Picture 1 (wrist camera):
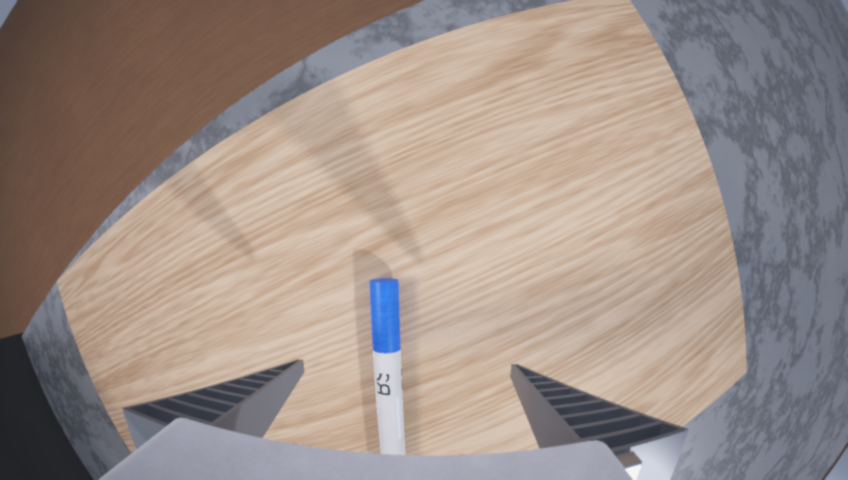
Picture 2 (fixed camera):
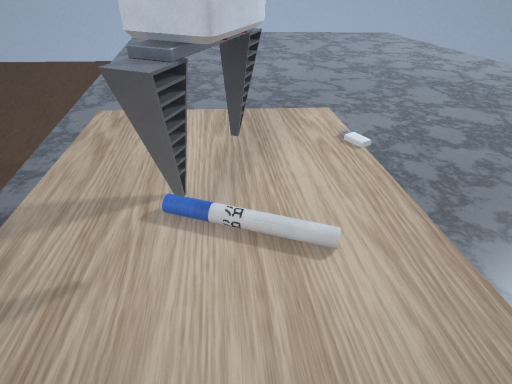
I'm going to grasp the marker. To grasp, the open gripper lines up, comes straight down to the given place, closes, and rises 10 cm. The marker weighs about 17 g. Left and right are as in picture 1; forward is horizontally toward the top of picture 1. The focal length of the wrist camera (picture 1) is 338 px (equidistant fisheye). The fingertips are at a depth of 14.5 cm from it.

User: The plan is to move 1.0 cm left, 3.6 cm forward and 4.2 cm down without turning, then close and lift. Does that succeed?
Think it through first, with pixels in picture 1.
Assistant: Open fingertips: [308, 279] and [478, 281]
Their height above the table: 0.6 cm
Way in: clear.
The fingers overlap it by 1.0 cm from their tips.
Width at the pads: 1.5 cm
Once gripped, the pads press on it head-on.
Weight: about 17 g
Center of mass: [389, 393], 6.9 cm horizontally from the middle of where it's gripped
The pads can hold that.
Answer: Yes.

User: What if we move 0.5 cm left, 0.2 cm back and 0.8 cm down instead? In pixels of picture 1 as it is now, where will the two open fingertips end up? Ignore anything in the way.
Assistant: [299, 363] and [496, 368]

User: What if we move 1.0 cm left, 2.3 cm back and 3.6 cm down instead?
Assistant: [312, 376] and [476, 382]

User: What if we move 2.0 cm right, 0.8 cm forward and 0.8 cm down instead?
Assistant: [347, 348] and [547, 346]

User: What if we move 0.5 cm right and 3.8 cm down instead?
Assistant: [334, 341] and [503, 343]
